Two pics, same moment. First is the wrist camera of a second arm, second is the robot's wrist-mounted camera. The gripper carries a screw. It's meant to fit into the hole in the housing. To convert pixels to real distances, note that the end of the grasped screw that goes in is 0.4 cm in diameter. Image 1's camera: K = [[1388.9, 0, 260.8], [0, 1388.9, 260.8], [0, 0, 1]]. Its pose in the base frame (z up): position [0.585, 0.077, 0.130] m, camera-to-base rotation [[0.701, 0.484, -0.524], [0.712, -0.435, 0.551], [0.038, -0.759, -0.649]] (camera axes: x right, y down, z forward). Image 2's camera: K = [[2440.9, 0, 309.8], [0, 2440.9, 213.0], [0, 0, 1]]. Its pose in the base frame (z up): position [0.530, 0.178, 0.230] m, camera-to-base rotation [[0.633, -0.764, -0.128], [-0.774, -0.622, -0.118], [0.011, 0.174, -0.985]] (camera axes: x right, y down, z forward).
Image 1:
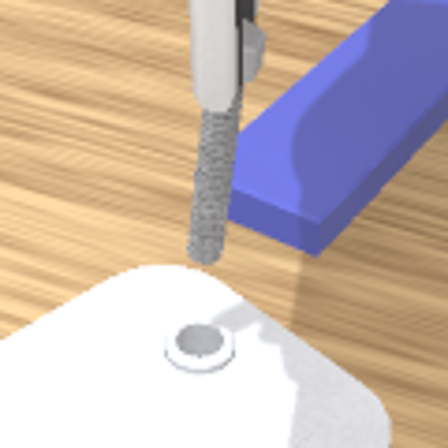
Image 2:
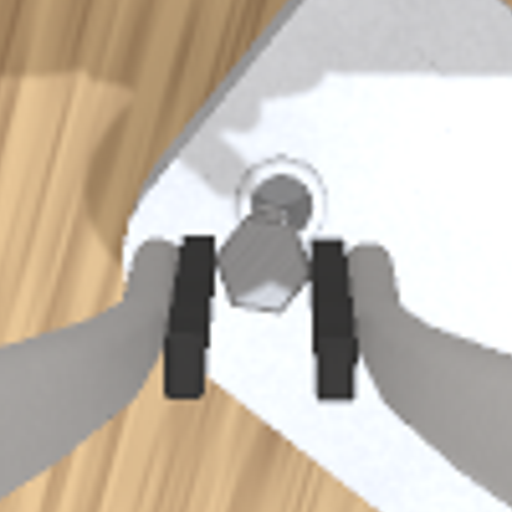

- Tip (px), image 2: [268, 228]
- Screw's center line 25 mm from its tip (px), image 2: [263, 263]
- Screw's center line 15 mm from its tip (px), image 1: [218, 141]
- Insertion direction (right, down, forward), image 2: [-0.01, -0.17, 0.98]
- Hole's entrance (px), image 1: [199, 340]
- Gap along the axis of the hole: 12.0 mm
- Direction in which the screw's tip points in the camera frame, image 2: [0.00, -0.10, 1.00]

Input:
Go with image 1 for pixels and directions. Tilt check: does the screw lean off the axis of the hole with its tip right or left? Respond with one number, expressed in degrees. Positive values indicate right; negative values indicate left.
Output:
-4.6
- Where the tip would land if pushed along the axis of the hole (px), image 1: [203, 333]
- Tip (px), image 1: [204, 253]
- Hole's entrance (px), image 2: [281, 206]
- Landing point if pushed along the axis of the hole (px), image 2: [268, 203]

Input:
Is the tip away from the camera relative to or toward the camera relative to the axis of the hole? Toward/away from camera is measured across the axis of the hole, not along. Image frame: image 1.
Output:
Away

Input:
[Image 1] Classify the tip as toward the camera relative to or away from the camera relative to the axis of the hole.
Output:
Away
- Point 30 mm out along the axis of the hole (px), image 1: [202, 122]
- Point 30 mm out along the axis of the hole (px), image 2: [281, 274]
